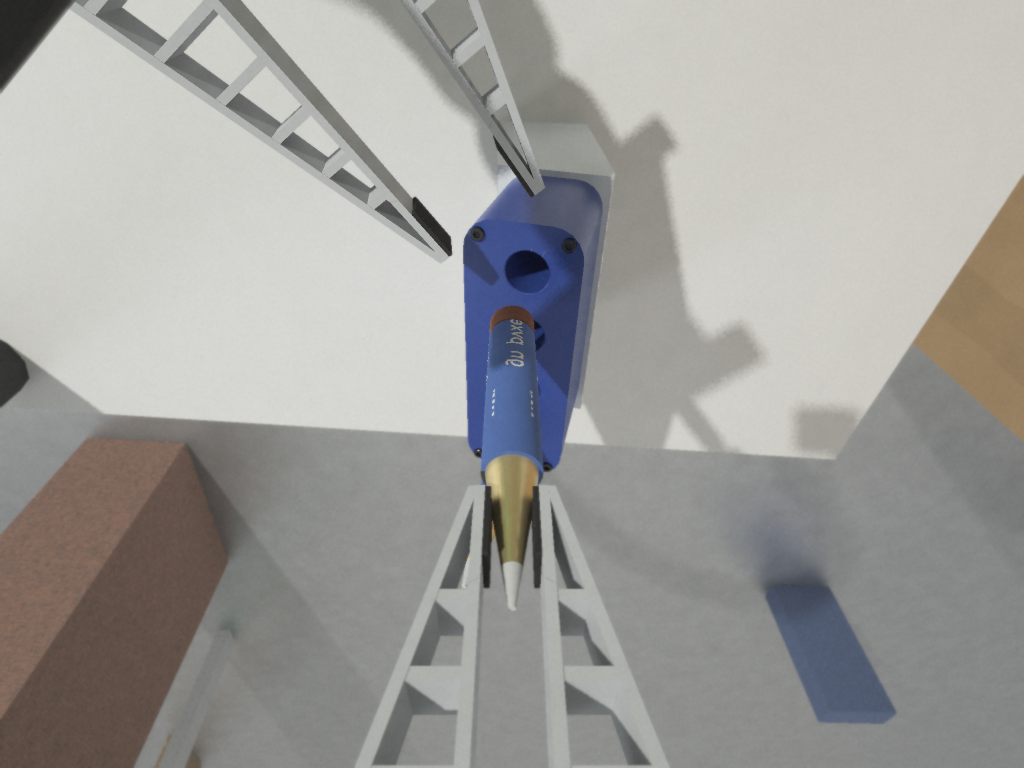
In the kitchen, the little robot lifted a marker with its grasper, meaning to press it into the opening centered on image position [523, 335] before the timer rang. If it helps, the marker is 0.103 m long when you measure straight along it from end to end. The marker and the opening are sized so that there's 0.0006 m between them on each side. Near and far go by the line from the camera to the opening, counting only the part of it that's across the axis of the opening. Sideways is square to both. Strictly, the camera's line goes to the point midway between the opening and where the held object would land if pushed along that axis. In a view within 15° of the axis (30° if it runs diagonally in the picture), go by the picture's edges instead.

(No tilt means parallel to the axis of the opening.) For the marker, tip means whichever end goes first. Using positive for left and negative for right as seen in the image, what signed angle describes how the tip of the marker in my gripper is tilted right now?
13.3°
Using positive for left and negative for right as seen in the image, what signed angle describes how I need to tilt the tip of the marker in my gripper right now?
-13.3°
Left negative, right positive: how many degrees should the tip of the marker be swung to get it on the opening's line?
13.3°
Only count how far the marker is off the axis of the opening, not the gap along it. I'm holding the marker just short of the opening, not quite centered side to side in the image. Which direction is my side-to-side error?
Leftward.
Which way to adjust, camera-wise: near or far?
Far.
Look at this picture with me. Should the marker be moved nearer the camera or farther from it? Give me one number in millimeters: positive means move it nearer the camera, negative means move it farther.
-12.7 mm
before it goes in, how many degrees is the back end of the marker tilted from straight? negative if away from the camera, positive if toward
+5.4°
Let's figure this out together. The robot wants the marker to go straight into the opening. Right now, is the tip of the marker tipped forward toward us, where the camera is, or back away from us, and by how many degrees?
Back away from us, 5.4 degrees.
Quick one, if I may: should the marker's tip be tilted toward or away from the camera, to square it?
Toward
